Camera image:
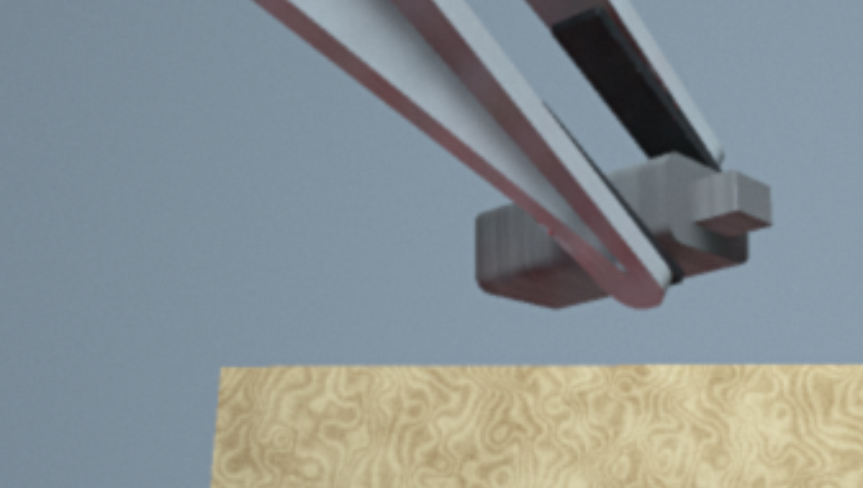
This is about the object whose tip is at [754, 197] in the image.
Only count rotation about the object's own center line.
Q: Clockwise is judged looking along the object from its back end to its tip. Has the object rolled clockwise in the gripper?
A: yes
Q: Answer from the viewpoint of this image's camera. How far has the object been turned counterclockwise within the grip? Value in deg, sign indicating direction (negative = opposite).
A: 32.0
